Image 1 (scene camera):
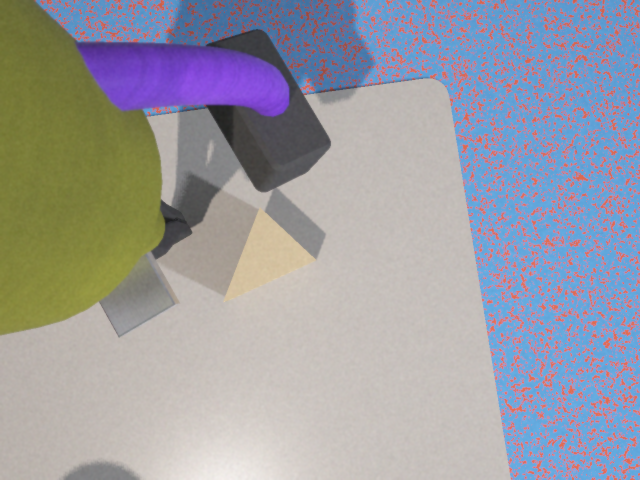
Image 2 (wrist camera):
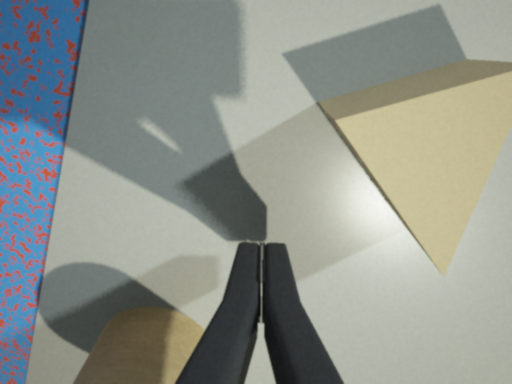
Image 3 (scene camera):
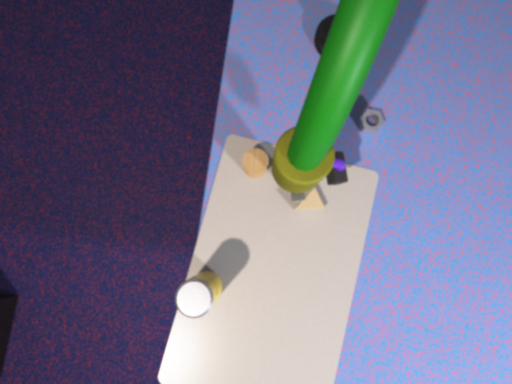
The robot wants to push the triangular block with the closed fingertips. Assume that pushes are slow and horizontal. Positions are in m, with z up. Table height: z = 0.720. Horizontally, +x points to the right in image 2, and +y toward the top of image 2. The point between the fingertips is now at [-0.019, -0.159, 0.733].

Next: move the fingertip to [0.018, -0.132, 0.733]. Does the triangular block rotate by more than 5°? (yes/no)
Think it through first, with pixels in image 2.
The push goes from [261, 262] to [406, 179].
In image 2, it goes mostly right.
The center of mass is at [413, 149].
The push's line passes below the center of mass.
Pushing right, below the center of mass, turns it counterclockwise.
Answer: yes
